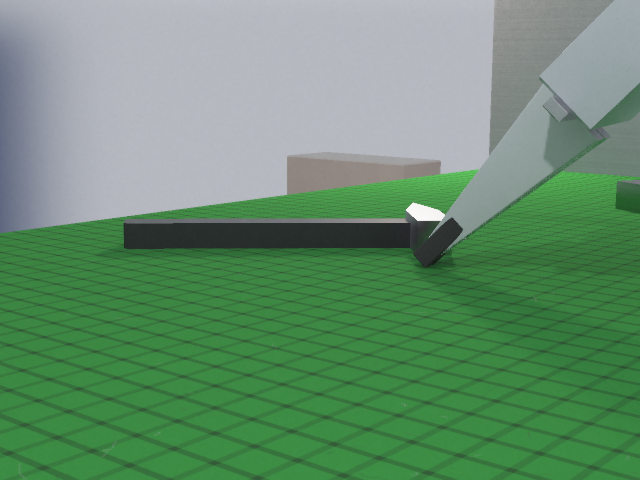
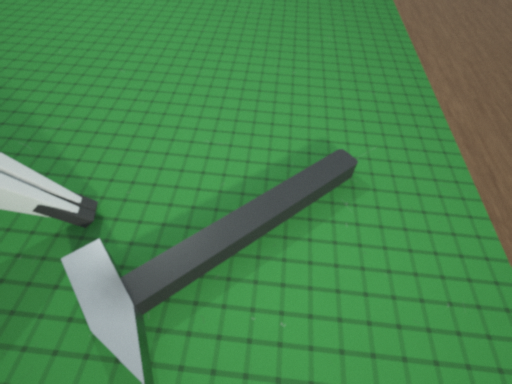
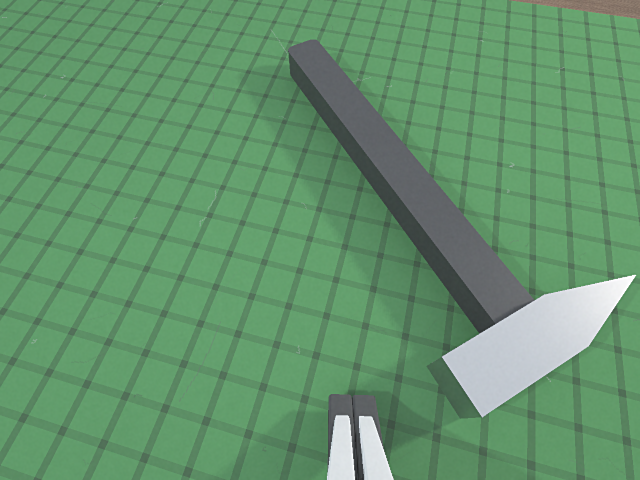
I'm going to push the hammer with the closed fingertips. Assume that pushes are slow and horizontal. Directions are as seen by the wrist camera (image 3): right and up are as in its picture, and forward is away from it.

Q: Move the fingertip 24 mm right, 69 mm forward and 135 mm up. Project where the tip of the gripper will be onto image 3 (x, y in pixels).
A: (384, 96)

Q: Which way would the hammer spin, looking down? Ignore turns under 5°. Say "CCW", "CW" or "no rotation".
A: CW

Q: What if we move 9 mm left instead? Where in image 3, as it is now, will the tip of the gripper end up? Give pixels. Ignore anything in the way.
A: (325, 407)
